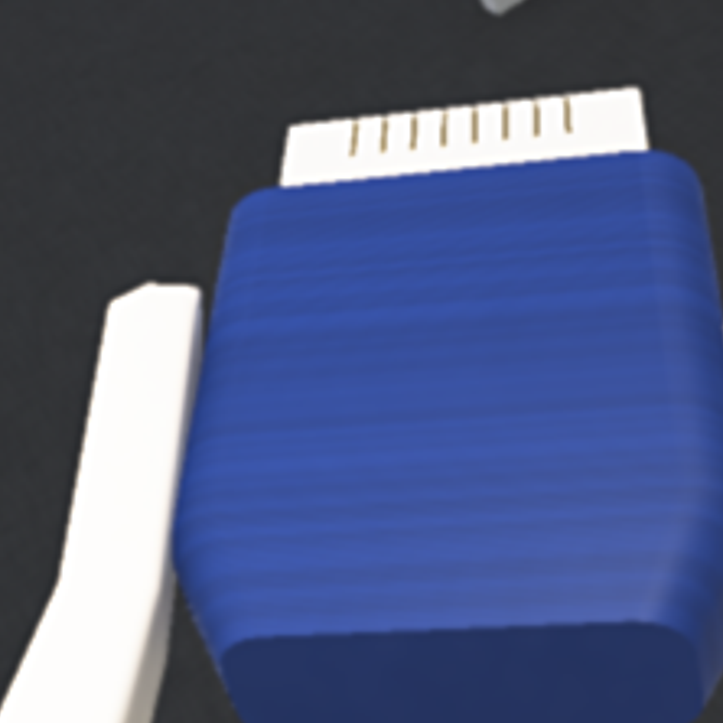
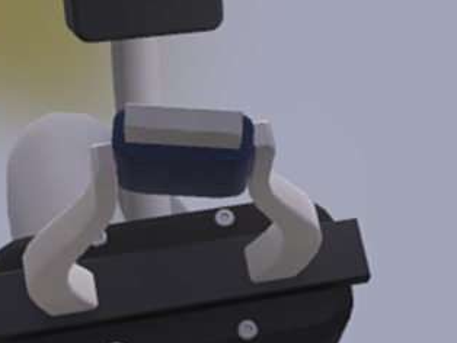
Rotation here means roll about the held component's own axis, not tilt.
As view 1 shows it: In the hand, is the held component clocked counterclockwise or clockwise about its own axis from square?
counterclockwise

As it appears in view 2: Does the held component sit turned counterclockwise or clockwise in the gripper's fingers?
clockwise

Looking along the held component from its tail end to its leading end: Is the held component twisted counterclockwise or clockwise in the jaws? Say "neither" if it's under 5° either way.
counterclockwise

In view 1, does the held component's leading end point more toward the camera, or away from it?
away

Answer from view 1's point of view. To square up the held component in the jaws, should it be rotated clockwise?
yes
